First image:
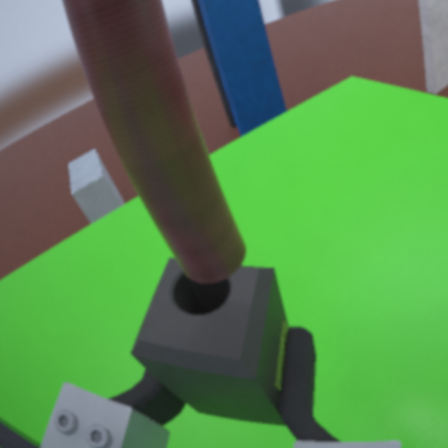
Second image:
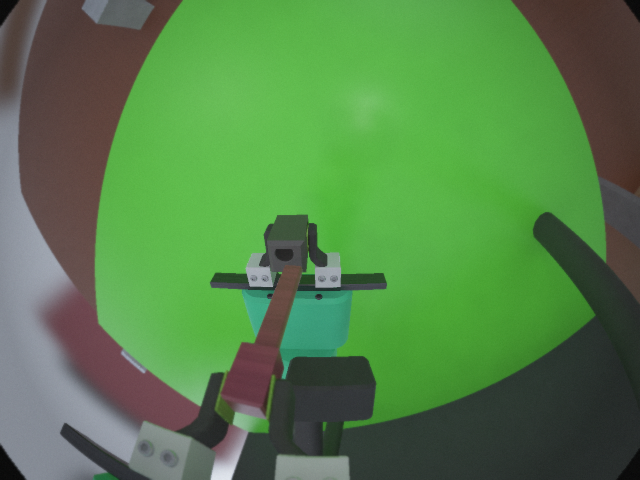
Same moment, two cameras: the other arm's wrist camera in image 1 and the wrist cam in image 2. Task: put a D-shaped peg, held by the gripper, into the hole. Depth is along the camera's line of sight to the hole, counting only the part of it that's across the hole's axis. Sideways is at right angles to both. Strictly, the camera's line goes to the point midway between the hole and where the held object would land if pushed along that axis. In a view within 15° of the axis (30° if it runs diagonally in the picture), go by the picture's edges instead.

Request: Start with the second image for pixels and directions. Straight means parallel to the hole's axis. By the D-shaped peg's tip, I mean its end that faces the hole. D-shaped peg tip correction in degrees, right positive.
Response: -6
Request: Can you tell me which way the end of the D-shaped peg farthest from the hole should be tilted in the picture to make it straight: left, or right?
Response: Right
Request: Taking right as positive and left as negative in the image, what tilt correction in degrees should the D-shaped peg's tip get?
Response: -6°
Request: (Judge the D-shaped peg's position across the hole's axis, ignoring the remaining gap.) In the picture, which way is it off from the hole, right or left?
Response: right
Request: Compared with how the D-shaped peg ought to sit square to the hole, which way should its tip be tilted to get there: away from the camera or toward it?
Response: Away from the camera
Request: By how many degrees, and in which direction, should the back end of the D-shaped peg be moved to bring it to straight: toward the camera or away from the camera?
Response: 2°, toward the camera
